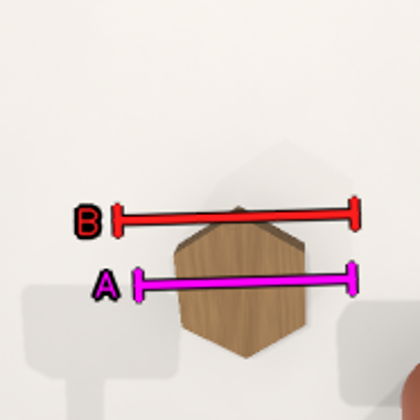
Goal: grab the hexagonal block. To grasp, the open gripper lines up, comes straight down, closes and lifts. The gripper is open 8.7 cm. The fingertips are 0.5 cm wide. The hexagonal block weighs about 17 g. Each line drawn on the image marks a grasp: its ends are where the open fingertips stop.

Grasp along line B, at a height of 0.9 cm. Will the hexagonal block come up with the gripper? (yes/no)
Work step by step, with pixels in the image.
Open fingertips: (117, 220) and (354, 213)
Way in: clear.
The fingers overlap it by 0.5 cm from their tips.
They meet a corner or a slope.
That's too steep for friction to hold.
Answer: no
